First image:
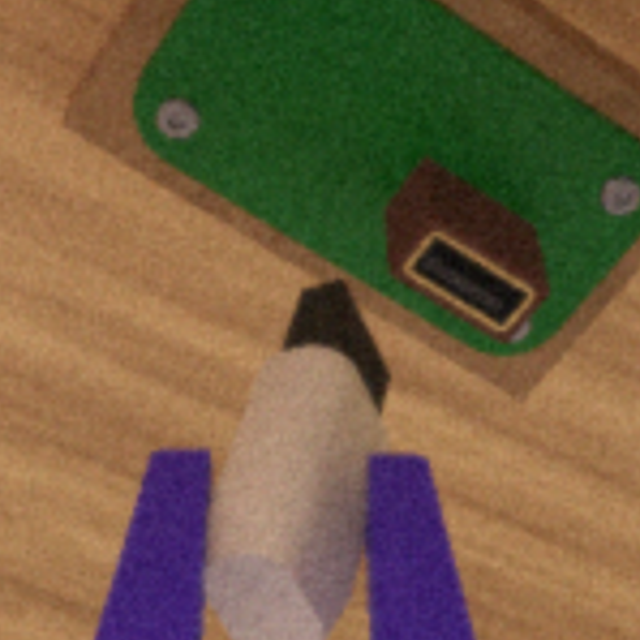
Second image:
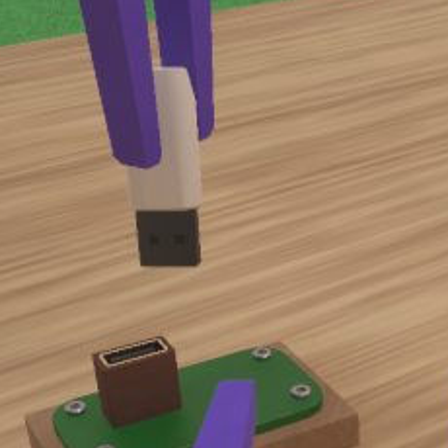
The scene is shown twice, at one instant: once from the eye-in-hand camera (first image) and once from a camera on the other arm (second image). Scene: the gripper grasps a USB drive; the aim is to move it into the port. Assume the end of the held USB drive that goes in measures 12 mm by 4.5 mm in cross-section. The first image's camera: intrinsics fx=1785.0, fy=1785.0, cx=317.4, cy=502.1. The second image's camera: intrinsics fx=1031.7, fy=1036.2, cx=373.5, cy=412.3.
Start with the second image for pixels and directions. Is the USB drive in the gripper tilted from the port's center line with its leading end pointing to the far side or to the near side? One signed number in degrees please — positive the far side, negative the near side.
-12
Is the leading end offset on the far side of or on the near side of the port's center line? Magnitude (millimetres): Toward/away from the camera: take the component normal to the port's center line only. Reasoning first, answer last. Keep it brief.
The second image: leading end at [171, 264], port at [133, 352]
The first image: leading end at [347, 332], port at [469, 281]
Let g be the gap along the axis, d the offset away from the second image's camera, and s the offset to the right in the second image
s ≈ 10.0 mm
In the second image it looks 17.0 mm out along the axis: 0.87 g + 0.49 d - 0.01 s = 17.0
In the first image it looks -12.2 mm across the axis (right is positive): -0.88 d - 0.47 s = -12.2
Solving: g = 14.9 mm, d = 8.5 mm
=> 8.5 mm to the far side
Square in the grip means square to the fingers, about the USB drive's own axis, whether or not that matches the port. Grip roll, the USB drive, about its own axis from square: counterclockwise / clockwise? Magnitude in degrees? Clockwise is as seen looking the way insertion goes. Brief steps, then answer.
Across its leading end, its midline runs from [142, 264] to [199, 264]
Square in the fingers, that would run from [148, 262] to [194, 267]
So it's rolled about 26° counterclockwise
=> 26° counterclockwise
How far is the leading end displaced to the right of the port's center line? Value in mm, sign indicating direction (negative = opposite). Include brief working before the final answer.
Leading end at [171, 264], port at [133, 352]
Gap along the axis ≈ 14.8 mm
Pushed straight in, it lands at [178, 327]
Its miss has a component of 48.0 px right
Scale that way ≈ 4.82 px/mm
Offset = 48.0 / 4.82 = 10.0 mm
=> 10.0
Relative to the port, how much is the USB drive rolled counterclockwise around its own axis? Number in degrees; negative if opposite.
-32
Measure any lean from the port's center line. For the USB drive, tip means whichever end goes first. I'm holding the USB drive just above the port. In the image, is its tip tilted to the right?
No
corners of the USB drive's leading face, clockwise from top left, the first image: [300, 288], [343, 276], [392, 376], [350, 386]
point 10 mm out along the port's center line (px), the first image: [476, 330]
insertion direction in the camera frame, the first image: [0.00, -0.58, 0.81]
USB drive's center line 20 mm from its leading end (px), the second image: [163, 166]
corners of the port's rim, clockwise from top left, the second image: [101, 355], [157, 340], [165, 349], [109, 365]
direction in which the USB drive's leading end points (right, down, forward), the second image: [0.01, 0.93, 0.36]
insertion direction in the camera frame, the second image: [0.00, 0.84, 0.55]
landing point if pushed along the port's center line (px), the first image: [345, 260]
